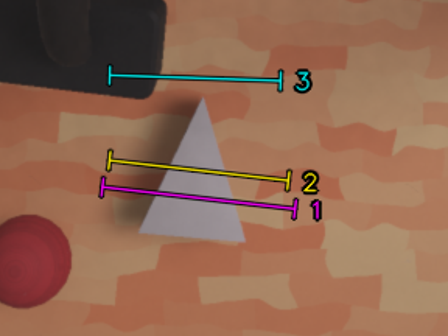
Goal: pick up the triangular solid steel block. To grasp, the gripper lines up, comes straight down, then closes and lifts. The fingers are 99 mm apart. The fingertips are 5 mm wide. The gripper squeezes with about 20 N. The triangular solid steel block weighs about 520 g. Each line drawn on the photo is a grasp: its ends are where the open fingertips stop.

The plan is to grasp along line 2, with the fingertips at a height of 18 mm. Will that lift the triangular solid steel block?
Yes.
